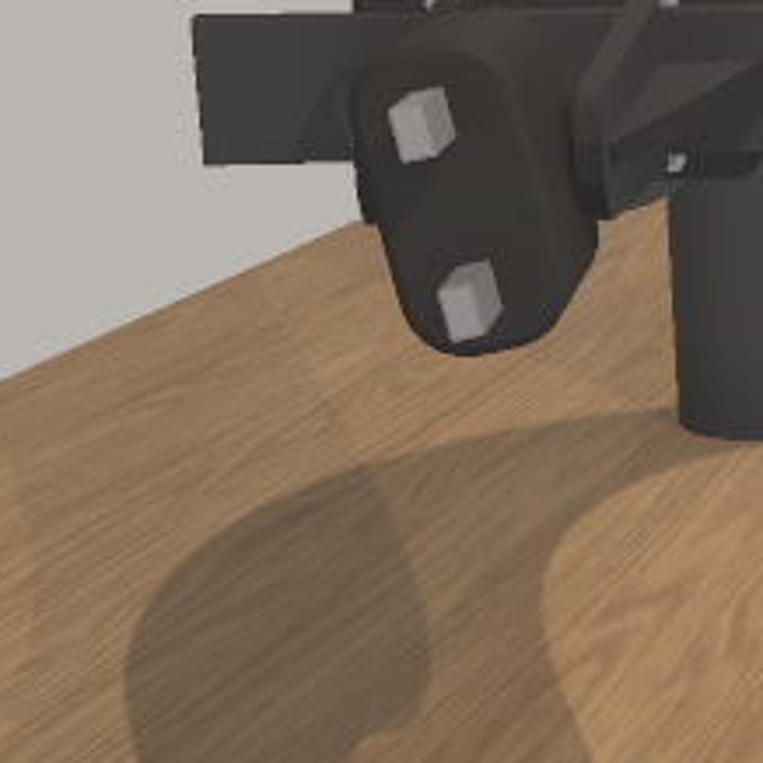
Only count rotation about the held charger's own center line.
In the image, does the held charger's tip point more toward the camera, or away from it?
Toward

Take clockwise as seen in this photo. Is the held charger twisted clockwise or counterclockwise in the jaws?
Counterclockwise
